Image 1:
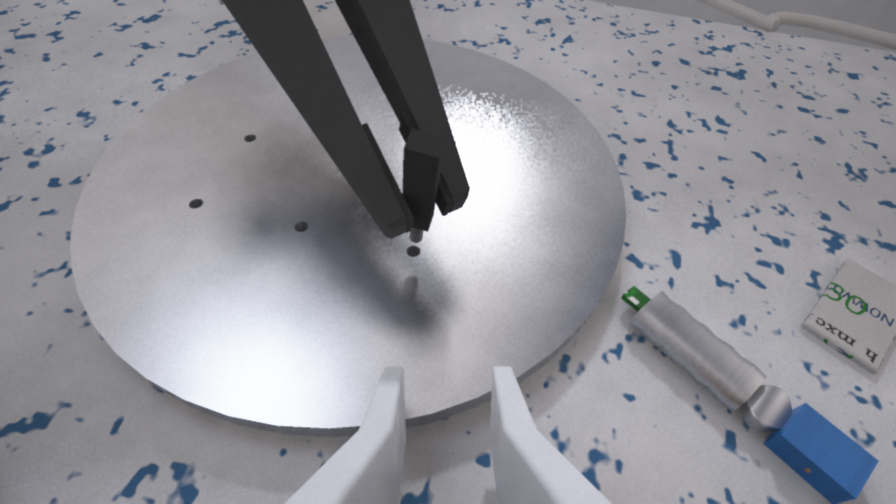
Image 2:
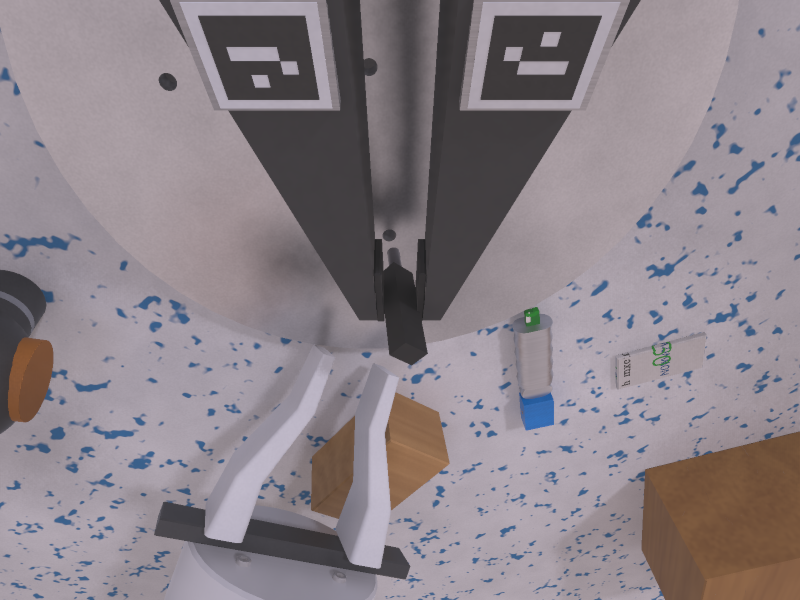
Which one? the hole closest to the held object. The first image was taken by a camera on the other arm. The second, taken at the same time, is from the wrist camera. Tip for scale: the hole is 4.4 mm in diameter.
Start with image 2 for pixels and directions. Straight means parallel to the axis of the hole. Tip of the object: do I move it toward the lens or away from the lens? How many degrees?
Away from the lens, 9°

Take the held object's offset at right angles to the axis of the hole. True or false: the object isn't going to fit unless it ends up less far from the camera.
True

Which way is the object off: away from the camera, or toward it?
away
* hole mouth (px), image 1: (413, 251)
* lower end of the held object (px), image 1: (416, 237)
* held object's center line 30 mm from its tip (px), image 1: (422, 171)
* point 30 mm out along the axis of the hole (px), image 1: (410, 179)
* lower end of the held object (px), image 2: (393, 251)
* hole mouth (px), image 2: (389, 235)
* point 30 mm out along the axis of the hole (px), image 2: (399, 291)
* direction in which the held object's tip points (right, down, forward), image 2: [-0.11, -0.73, 0.68]
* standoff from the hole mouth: 8 mm
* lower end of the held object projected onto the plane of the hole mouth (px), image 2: (390, 238)
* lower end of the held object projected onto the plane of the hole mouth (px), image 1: (416, 253)

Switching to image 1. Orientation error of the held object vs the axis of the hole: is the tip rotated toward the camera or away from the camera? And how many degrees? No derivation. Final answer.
away, 8 degrees

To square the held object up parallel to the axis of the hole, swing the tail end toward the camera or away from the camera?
away
